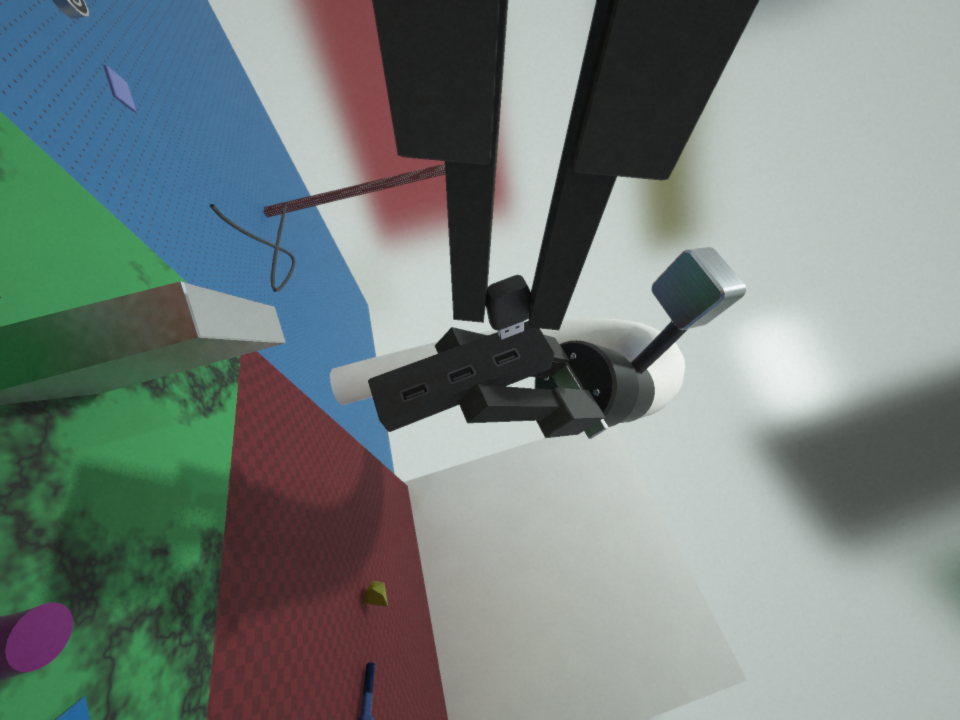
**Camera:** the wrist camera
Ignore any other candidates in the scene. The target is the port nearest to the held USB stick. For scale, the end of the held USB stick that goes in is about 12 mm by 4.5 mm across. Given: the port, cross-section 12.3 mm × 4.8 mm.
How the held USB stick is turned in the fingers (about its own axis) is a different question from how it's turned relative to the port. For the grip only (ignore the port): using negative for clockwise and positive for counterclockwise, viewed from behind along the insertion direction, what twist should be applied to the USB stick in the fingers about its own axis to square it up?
-26°
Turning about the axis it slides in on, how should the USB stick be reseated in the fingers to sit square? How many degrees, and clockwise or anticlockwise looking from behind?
26 degrees clockwise
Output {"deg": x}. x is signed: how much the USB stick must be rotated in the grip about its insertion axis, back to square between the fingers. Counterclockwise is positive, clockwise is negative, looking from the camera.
{"deg": -26}
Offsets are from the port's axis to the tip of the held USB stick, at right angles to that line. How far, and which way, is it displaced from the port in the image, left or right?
1.3 mm right
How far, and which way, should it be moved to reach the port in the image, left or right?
1.3 mm left
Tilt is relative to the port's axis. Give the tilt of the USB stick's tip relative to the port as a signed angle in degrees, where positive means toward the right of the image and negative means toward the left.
+5°
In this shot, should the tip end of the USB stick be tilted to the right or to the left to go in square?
It should be tilted to the left.
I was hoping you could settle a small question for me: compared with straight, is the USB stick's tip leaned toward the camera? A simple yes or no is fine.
No
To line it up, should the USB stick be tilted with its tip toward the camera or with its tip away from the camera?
Tilt it 3° with its tip toward the camera.
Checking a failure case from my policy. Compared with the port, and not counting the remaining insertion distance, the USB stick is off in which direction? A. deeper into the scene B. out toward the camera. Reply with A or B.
A
